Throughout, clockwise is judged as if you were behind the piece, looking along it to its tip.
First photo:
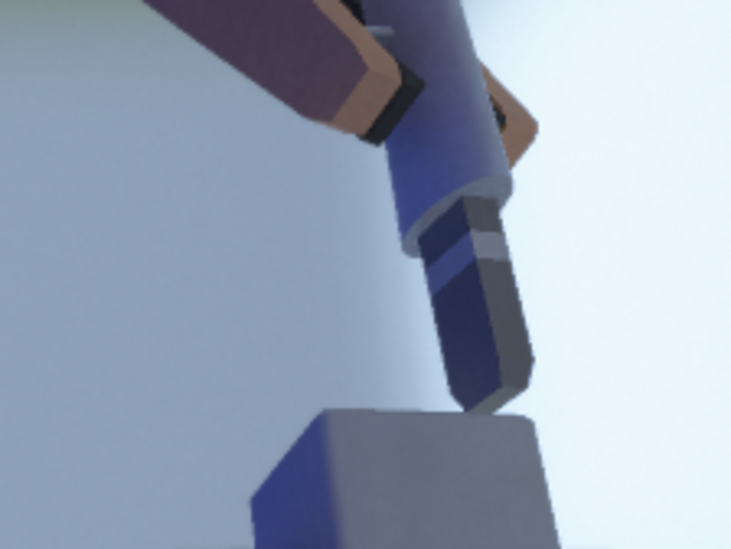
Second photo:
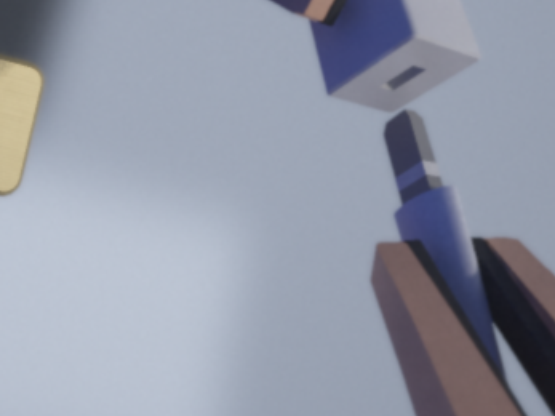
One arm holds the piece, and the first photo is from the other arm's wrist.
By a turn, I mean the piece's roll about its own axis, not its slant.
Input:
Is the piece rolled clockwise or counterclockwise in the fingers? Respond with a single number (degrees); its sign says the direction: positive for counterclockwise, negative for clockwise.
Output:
-21

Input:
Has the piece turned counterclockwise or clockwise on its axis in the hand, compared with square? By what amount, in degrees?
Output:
Clockwise, 21 degrees
